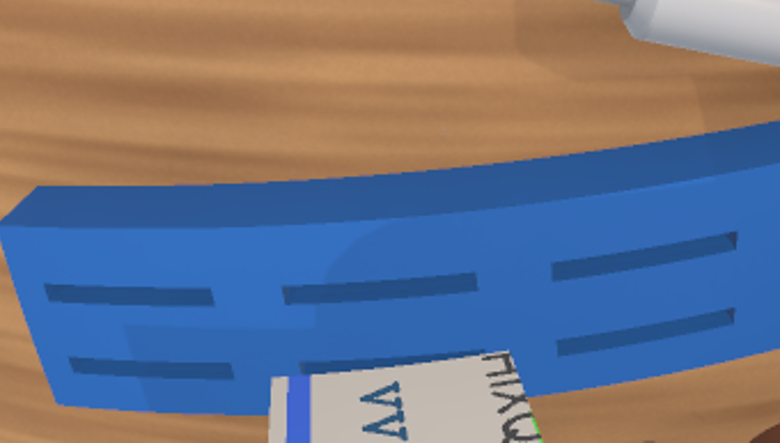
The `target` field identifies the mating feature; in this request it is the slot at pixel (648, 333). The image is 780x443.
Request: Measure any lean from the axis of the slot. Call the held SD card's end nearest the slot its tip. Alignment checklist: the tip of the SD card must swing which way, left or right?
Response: right
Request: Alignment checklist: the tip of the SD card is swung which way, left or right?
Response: left
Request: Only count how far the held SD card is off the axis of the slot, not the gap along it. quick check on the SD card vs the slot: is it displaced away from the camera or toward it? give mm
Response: toward the camera, 19.2 mm
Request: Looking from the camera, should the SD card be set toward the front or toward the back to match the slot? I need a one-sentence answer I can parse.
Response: It should be set toward the back.
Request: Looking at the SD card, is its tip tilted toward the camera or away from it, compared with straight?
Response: toward
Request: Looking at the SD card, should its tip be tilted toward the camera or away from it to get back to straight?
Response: away
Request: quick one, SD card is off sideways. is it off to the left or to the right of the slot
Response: to the left
